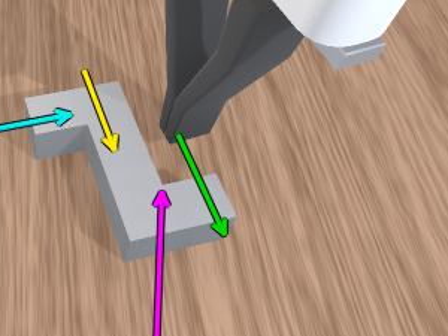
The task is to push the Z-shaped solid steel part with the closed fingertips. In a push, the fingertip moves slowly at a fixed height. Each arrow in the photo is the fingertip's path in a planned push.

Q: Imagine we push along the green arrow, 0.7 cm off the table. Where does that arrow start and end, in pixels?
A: From (178, 135) to (224, 233)

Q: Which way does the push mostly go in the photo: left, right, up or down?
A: down

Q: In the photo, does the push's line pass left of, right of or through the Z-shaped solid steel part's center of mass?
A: Right of it

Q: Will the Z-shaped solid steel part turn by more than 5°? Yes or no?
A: Yes
